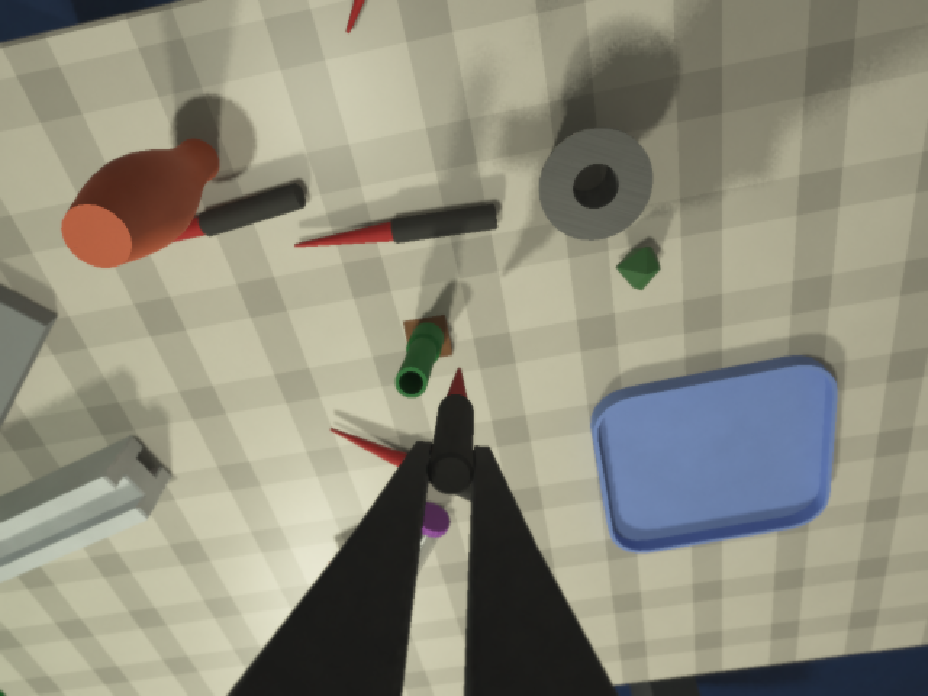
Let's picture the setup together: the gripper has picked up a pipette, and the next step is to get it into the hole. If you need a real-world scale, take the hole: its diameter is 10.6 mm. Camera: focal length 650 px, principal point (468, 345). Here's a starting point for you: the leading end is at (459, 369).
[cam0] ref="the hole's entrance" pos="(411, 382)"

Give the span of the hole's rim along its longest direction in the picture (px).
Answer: 25 px
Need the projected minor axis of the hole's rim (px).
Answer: 23 px
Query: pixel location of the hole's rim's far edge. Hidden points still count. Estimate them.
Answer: (408, 394)
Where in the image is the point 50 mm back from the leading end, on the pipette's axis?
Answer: (455, 410)
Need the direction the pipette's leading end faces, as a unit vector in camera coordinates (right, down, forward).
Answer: [0.01, -0.24, 0.97]
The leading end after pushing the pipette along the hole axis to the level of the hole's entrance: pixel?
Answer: (459, 366)
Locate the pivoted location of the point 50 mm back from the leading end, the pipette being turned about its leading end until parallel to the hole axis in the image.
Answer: (452, 412)
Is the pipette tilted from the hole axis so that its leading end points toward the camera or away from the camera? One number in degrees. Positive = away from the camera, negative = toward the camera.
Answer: 1
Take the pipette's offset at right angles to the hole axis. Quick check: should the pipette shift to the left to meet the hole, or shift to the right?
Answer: It should shift to the left.
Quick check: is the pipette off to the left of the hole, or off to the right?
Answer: It's off to the right.
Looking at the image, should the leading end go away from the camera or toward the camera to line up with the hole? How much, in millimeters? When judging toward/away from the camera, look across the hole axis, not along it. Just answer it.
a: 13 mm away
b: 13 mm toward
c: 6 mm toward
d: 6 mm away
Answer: a
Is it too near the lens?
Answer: Yes
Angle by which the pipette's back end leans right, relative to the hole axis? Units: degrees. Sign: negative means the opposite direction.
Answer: 1
